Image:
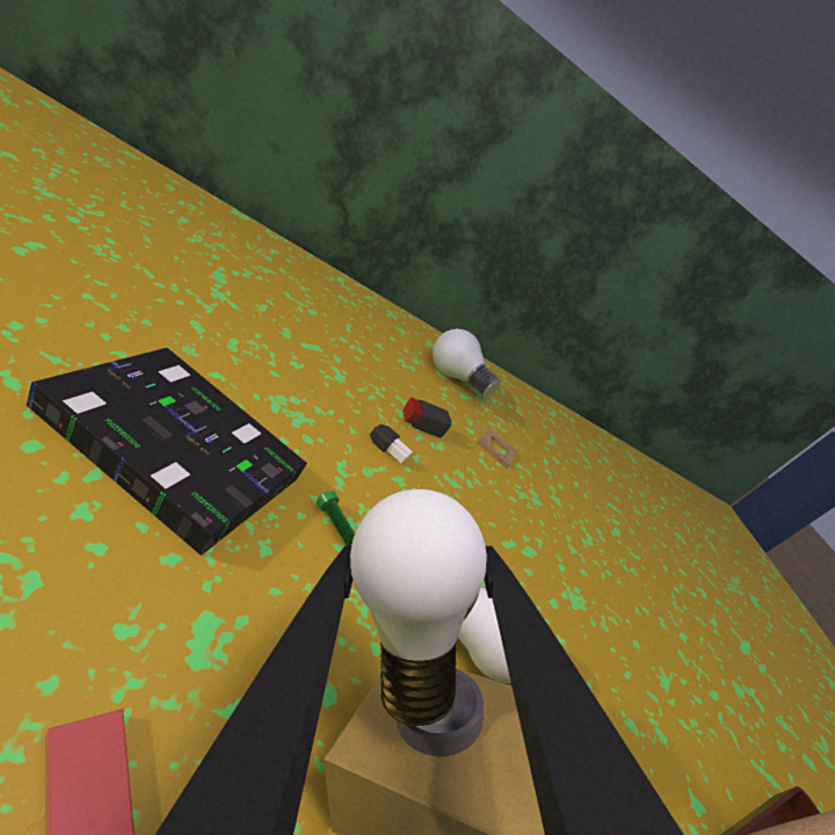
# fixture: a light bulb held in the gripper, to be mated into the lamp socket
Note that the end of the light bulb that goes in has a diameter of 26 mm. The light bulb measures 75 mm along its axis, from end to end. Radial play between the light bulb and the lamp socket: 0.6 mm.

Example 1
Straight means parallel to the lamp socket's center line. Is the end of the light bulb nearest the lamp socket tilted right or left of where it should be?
left
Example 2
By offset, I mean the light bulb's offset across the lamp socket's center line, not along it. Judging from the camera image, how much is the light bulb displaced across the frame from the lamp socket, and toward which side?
7.3 mm toward the left
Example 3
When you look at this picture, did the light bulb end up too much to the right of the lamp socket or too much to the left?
left
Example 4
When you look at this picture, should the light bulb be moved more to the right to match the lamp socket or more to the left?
right
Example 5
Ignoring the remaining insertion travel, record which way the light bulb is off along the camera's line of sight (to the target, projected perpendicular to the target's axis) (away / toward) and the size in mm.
Toward, 6.3 mm
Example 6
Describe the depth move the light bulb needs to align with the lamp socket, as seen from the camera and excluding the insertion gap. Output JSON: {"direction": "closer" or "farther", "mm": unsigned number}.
{"direction": "farther", "mm": 6.3}
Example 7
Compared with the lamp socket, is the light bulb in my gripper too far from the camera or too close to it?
It's too close to the camera.
